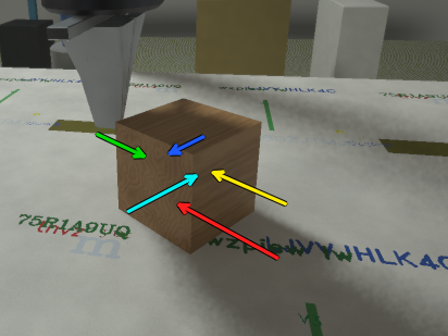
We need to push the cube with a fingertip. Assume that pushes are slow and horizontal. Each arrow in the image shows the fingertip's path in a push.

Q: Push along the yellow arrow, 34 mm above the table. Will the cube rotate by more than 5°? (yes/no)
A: no
